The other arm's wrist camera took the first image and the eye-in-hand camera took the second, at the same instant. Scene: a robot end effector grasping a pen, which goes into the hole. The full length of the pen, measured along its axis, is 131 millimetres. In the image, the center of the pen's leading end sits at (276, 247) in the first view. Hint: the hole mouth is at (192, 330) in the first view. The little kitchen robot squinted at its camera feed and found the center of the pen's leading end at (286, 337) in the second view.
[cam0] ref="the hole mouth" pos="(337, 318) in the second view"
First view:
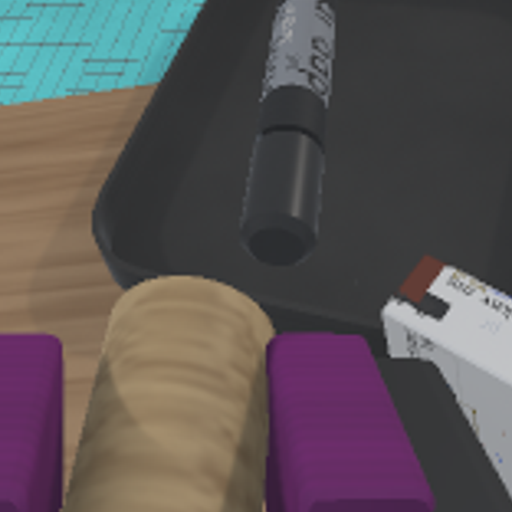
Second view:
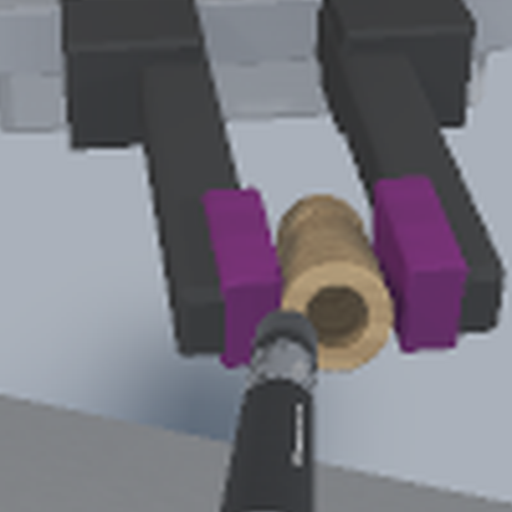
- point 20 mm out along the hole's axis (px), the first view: (217, 173)
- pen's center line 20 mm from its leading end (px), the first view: (294, 106)
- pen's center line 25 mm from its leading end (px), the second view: (280, 386)
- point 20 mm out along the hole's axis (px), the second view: (345, 361)
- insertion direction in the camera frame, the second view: [-0.03, -0.17, 0.98]
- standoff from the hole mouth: 10.2 mm
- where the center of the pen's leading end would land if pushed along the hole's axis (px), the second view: (284, 316)
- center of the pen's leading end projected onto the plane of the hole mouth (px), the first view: (269, 335)
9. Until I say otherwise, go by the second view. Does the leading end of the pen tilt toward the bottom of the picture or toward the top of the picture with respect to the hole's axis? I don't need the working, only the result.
down
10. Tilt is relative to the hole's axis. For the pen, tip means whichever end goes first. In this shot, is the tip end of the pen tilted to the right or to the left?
It's tilted to the right.
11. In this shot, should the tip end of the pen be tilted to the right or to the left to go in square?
It should be tilted to the left.
